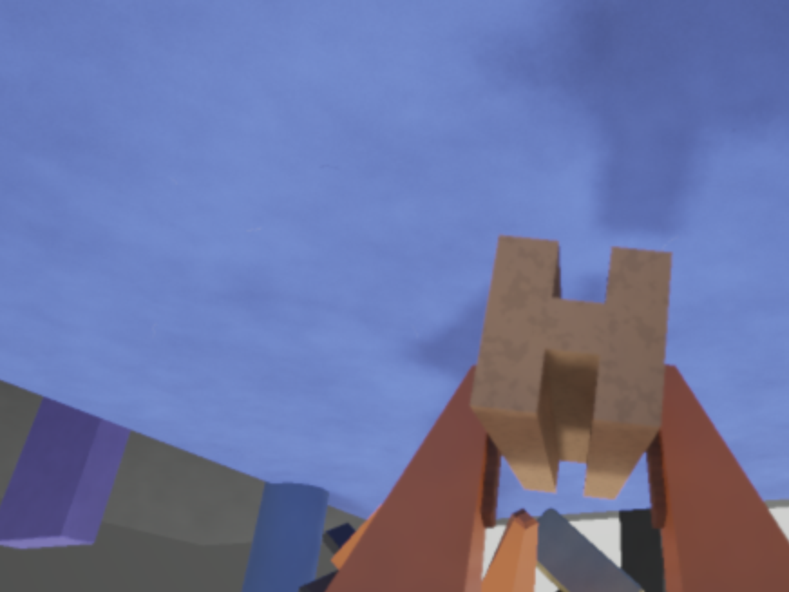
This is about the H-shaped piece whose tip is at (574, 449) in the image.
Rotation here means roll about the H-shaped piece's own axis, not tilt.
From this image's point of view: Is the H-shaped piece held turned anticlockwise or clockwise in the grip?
Clockwise
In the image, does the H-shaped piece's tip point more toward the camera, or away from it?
Away
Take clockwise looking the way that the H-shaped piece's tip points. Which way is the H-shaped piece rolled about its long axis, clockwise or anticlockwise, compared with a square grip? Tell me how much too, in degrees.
Clockwise, 6°
